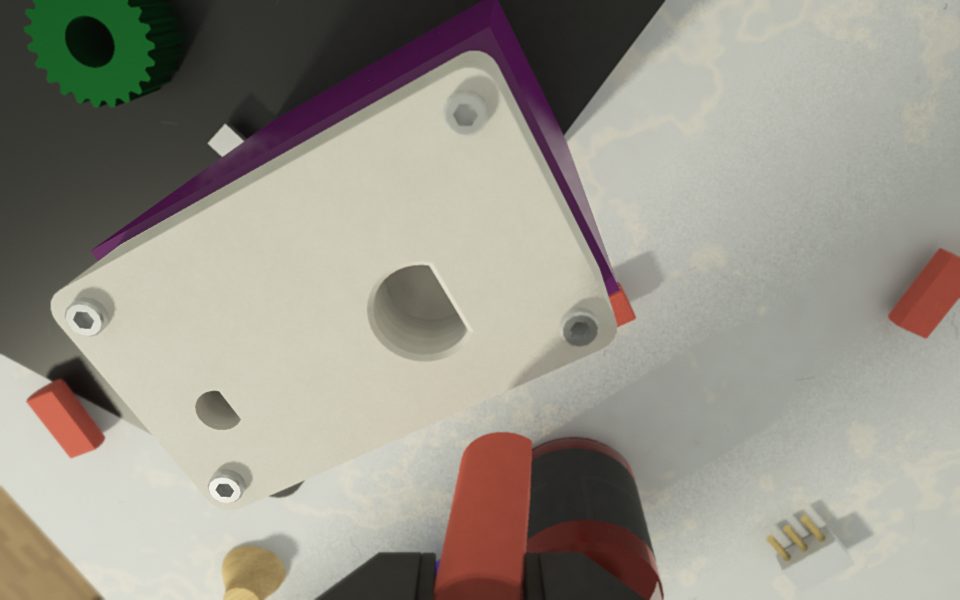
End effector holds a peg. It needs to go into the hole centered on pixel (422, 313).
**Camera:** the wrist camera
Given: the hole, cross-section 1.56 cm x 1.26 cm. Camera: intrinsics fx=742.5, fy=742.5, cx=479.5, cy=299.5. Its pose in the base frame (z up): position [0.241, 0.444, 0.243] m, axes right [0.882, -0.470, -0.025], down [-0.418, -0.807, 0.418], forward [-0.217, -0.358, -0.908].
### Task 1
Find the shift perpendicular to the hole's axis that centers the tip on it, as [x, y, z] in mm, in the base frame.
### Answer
[-0.6, 27.0, 0.0]

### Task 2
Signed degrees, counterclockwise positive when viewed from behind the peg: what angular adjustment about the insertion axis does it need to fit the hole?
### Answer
+28

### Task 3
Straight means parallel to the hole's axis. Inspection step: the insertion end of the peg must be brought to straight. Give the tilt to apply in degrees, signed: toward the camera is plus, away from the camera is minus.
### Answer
-4°

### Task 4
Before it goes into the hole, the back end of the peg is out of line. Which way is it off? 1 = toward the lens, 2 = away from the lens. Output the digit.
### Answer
2

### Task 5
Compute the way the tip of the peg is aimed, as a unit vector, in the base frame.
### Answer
[0.10, 0.01, -0.99]

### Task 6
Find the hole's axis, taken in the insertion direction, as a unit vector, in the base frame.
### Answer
[0.00, 0.00, -1.00]

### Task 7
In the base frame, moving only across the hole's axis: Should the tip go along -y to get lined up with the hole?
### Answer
No
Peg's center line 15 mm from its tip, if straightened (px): (506, 532)
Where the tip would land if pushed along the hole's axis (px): (505, 440)
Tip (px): (505, 466)
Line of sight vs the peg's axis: 41°

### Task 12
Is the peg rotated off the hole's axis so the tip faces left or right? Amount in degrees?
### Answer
5° right

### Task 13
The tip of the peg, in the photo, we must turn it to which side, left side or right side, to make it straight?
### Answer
left

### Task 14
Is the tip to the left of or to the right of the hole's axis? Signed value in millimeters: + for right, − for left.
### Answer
15.0

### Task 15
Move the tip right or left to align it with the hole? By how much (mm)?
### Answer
15.0 mm left

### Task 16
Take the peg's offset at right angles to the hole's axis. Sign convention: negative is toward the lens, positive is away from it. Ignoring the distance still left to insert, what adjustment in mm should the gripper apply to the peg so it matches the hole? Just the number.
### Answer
-22.4
